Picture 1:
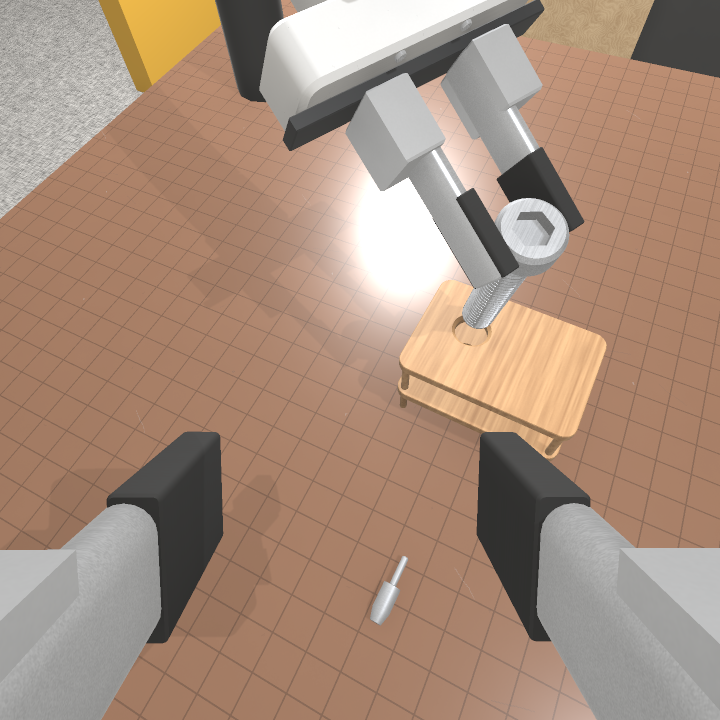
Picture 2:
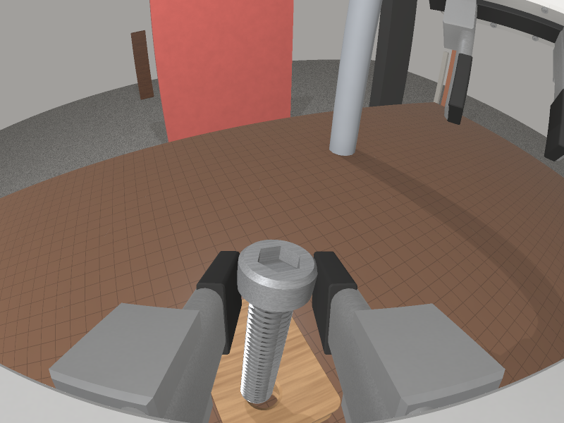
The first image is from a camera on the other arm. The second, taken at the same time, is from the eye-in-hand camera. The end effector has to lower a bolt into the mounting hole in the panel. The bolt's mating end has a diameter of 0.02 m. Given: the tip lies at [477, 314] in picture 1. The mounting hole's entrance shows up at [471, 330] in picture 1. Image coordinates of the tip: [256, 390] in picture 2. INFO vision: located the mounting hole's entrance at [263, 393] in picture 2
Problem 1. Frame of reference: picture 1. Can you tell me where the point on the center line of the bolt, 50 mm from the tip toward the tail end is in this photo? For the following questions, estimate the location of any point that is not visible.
[499, 280]
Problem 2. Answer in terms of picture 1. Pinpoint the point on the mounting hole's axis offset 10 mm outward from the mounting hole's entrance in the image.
[474, 320]
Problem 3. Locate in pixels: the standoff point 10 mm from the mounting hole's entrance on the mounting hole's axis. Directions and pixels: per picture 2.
[262, 389]
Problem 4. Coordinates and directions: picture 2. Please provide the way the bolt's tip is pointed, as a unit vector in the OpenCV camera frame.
[-0.14, 0.89, 0.43]
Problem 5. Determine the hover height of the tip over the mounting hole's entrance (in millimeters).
11.6 mm
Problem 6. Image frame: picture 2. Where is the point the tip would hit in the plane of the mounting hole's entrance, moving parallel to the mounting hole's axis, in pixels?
[257, 395]
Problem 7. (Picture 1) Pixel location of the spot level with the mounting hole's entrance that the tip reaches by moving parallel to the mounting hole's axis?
[474, 325]
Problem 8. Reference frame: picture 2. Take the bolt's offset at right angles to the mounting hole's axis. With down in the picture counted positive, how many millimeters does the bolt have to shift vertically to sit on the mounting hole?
-1.6 mm
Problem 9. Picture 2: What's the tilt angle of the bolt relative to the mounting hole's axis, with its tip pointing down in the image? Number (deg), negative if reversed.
14
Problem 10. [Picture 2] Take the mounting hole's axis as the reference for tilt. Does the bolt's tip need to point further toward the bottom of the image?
No
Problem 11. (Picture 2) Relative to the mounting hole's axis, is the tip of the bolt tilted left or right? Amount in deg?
left, 7°
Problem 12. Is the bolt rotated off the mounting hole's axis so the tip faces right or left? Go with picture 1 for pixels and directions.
left
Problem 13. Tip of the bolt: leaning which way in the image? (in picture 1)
Left
